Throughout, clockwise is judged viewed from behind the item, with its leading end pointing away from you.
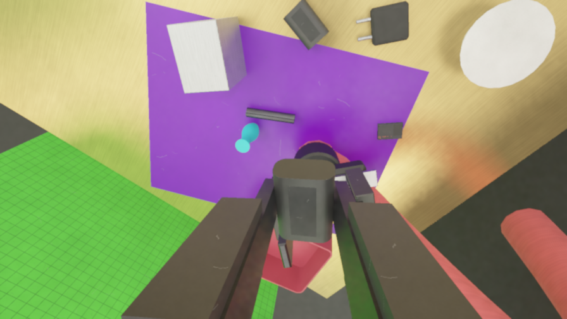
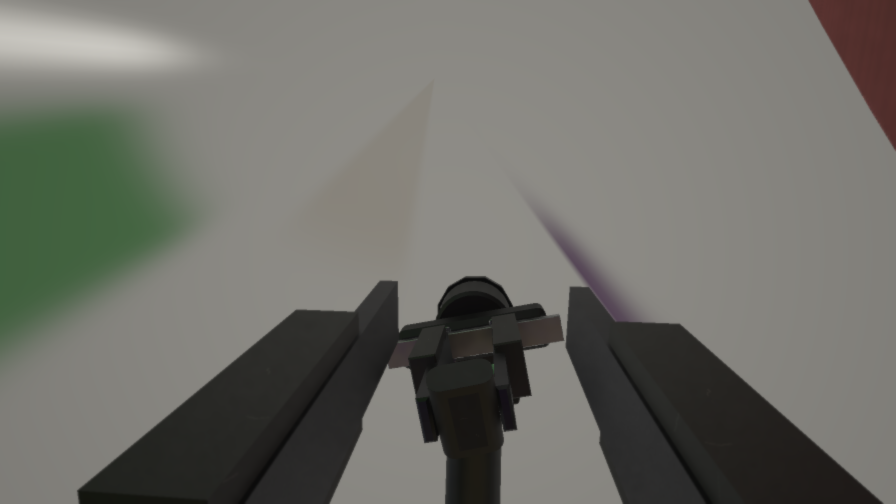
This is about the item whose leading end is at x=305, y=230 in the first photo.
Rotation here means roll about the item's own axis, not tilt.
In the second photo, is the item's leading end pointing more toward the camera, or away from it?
Toward
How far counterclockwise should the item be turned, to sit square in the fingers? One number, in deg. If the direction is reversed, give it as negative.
6
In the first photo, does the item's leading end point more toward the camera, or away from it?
Away
